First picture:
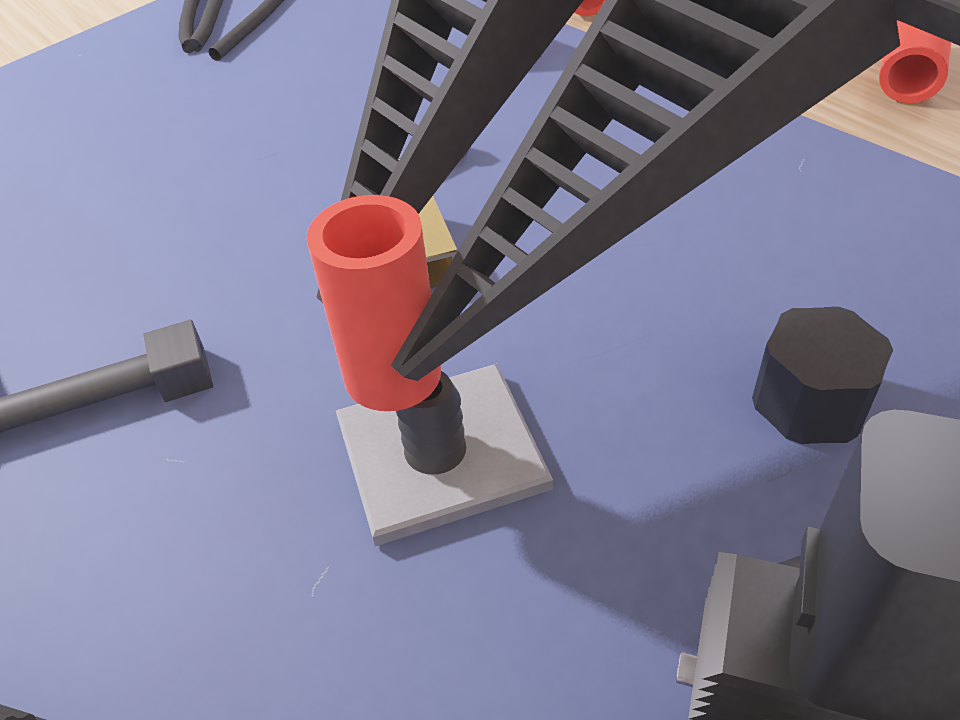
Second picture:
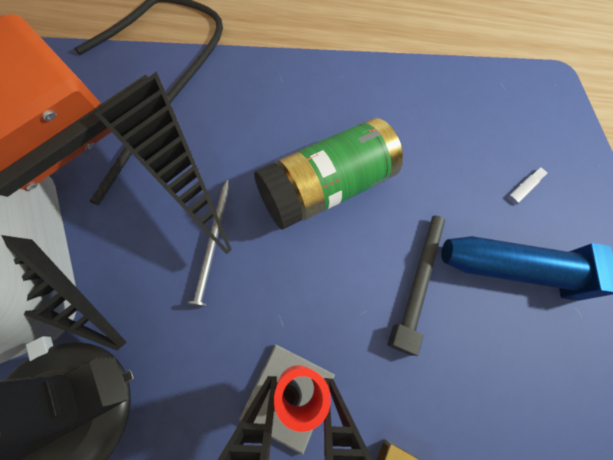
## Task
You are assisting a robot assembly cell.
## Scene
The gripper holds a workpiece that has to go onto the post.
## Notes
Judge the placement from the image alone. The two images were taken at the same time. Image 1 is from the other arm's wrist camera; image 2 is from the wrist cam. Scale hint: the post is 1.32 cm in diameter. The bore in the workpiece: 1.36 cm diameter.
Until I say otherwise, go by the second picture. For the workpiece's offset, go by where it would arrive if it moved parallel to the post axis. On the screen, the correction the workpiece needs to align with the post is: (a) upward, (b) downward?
(b) downward

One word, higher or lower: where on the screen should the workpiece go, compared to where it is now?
lower

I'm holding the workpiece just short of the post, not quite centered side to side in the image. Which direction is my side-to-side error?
Rightward.

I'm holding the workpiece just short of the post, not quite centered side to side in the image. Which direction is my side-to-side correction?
Leftward.
